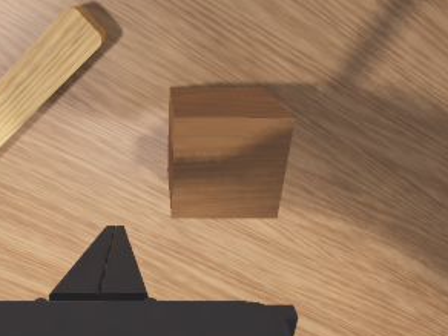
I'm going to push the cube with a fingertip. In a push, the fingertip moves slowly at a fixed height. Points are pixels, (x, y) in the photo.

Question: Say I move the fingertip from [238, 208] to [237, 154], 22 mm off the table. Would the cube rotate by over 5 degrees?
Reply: Yes
